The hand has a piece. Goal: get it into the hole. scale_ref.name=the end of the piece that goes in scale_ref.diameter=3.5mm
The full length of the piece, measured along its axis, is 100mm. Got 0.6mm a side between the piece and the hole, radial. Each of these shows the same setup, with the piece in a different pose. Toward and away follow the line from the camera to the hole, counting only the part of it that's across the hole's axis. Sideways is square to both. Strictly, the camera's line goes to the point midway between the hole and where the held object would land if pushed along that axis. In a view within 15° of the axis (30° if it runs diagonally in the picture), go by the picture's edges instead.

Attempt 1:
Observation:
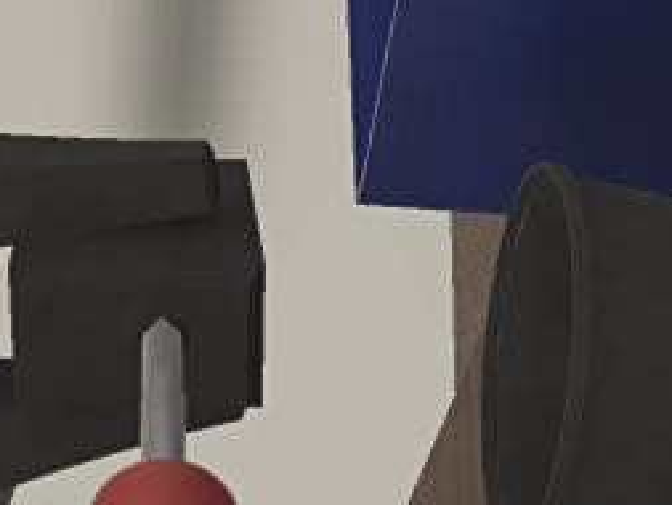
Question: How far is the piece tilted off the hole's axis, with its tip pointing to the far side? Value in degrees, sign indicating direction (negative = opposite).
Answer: 0.0
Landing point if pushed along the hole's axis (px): (162, 317)
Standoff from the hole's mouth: 1 mm

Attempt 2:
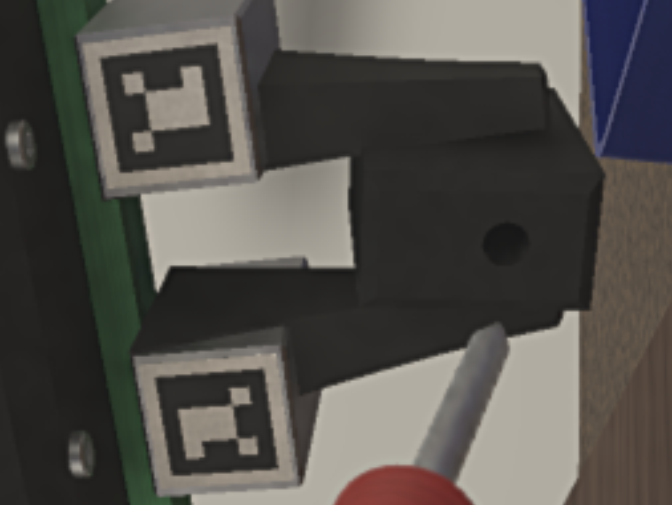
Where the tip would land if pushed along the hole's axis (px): (476, 249)
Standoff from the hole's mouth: 20 mm

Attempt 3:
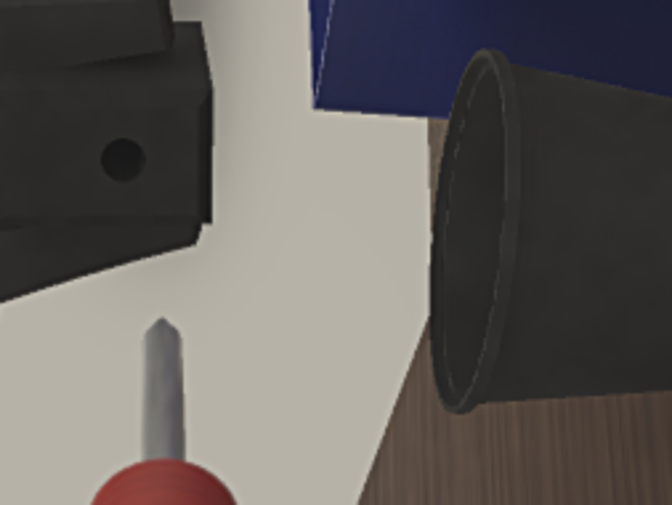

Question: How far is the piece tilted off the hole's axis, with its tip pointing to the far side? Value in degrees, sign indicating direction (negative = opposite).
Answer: -0.1
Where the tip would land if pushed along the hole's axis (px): (158, 233)
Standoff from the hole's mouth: 25 mm

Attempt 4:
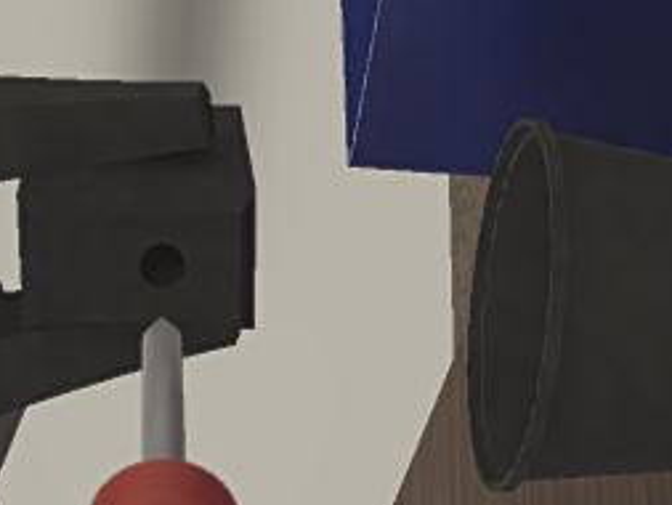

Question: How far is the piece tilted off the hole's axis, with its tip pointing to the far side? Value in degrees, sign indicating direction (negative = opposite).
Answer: 0.0
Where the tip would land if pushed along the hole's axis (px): (161, 268)
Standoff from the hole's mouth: 14 mm

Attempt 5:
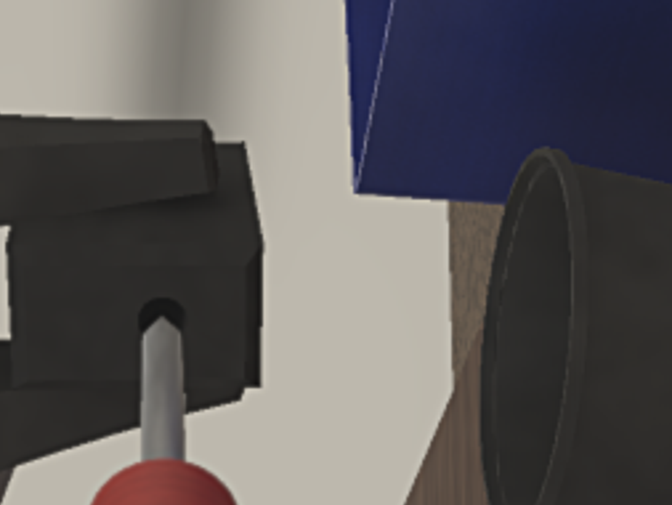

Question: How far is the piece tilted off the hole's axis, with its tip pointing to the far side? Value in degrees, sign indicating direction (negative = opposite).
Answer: -0.1
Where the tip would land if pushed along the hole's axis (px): (162, 315)
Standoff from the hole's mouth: 1 mm
